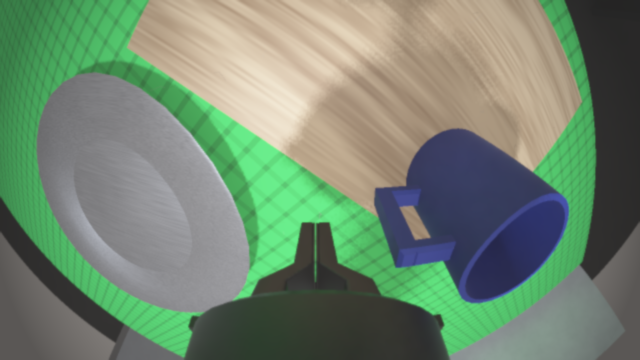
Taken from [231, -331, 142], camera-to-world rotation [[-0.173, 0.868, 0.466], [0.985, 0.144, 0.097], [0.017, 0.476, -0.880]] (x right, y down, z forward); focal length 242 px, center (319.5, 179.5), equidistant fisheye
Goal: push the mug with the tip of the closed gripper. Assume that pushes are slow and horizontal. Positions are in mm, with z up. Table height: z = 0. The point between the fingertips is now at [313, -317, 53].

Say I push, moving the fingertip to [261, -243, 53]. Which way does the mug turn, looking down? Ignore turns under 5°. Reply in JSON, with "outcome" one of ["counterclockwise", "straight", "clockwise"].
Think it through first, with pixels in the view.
The push goes from [315, 240] to [482, 170].
In the view, it goes mostly right.
The center of mass is at [468, 204]. Projected to the push's height, it's at [480, 218].
The push's line passes above the center of mass.
Pushing right, above the center of mass, turns it clockwise.
Answer: {"outcome": "clockwise"}

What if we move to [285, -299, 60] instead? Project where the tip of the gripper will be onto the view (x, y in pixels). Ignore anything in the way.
[368, 207]

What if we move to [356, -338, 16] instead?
[276, 245]

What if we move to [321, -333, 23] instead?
[287, 213]

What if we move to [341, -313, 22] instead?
[314, 240]
